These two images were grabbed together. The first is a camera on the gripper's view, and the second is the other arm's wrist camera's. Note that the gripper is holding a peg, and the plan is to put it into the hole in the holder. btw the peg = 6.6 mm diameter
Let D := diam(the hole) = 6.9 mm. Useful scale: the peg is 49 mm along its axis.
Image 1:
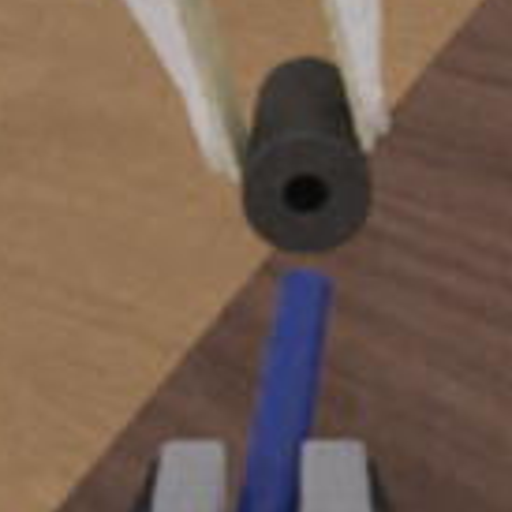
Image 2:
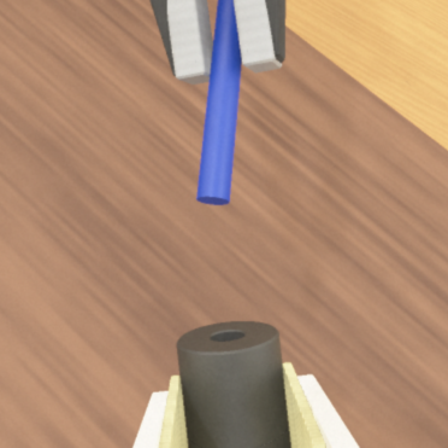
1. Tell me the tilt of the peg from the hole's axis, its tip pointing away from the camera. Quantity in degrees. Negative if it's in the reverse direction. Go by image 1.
-19.9

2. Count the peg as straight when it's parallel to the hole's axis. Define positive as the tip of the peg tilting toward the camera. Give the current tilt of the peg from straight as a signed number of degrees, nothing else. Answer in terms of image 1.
19.9

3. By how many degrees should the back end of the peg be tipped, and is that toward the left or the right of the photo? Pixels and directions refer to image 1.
6.7°, toward the right.

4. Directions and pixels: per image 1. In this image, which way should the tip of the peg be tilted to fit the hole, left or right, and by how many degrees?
Left, 6.7 degrees

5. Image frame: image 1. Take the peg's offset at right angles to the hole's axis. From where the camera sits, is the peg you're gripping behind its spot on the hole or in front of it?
Behind

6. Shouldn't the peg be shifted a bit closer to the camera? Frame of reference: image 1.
Yes

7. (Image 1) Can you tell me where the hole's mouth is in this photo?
(306, 195)

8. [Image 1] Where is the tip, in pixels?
(306, 287)

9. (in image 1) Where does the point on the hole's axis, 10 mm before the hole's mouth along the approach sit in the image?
(305, 223)

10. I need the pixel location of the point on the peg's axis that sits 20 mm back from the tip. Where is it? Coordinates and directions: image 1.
(283, 419)

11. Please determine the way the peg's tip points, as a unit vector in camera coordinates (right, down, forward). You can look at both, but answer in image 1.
[0.08, -0.58, 0.81]

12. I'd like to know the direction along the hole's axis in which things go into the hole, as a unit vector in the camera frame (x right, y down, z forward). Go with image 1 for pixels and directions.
[-0.05, -0.28, 0.96]

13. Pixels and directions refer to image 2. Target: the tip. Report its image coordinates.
(213, 200)

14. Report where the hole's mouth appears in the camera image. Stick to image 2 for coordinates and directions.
(227, 335)

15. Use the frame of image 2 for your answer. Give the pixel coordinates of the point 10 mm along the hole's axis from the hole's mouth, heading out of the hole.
(221, 284)

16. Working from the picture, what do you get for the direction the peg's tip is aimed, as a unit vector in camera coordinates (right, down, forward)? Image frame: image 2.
[-0.10, 0.94, -0.31]

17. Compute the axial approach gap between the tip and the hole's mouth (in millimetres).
26

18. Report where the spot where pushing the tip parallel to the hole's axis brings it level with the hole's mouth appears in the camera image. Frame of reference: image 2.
(227, 332)

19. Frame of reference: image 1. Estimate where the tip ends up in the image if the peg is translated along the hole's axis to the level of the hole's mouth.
(307, 205)

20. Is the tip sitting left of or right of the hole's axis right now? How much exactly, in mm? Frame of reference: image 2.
0 mm

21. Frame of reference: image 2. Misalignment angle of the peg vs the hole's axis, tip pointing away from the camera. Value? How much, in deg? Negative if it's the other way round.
-17.5
